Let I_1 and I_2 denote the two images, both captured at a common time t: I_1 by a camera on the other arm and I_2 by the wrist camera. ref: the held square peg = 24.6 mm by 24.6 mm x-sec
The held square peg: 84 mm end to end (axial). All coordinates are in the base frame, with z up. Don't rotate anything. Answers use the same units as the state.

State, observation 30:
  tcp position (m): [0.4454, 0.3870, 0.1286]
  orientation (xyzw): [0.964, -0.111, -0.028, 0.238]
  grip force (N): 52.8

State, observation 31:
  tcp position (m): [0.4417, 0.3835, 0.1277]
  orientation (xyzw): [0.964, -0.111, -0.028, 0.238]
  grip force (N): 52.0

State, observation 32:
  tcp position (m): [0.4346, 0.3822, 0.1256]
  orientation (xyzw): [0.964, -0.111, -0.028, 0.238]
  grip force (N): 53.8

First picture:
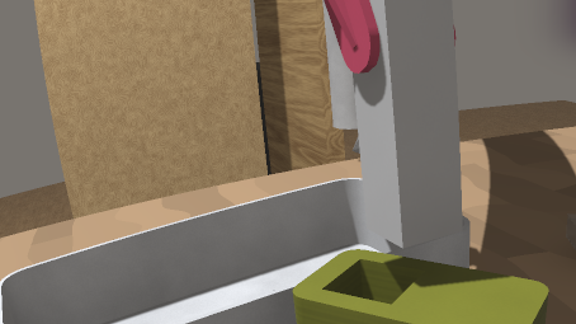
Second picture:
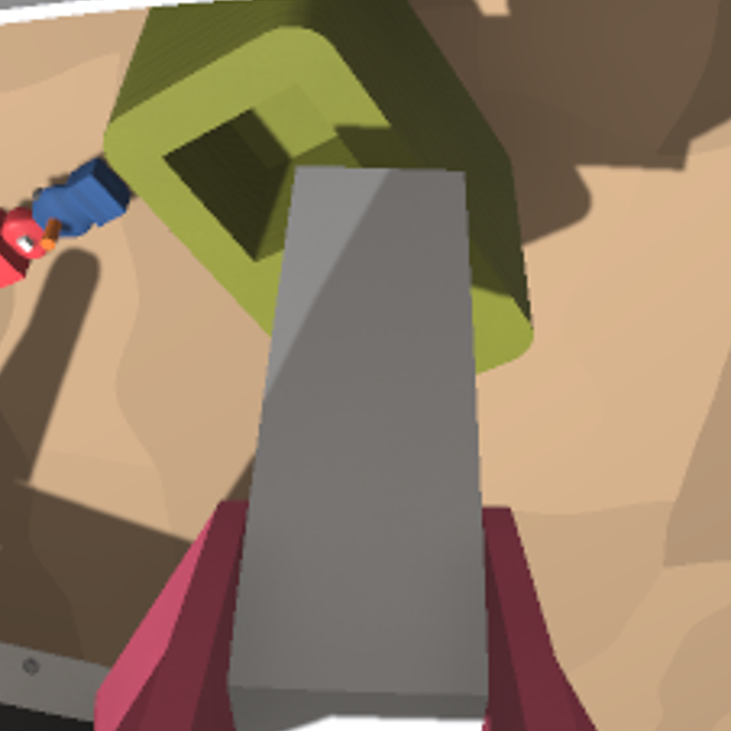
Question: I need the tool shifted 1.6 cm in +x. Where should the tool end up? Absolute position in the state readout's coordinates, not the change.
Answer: [0.4506, 0.3822, 0.1256]

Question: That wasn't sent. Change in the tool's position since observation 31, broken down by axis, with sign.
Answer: [-0.0071, -0.0013, -0.0021]

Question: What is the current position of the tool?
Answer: [0.4346, 0.3822, 0.1256]

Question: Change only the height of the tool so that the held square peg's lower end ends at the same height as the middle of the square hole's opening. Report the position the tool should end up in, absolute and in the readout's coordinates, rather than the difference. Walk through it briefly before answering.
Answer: Now at [0.4346, 0.3822, 0.1256]
Move by [0.0000, 0.0000, -0.0147]
x: 0.4346 + 0.0000 = 0.4346
y: 0.3822 + 0.0000 = 0.3822
z: 0.1256 - 0.0147 = 0.1109
Answer: [0.4346, 0.3822, 0.1109]
